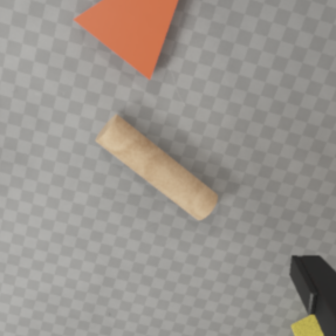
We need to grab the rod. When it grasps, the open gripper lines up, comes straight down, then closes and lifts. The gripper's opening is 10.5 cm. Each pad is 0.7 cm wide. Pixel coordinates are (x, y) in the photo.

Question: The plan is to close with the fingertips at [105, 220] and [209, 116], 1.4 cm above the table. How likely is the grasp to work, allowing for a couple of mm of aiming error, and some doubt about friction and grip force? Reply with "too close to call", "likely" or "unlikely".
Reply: too close to call
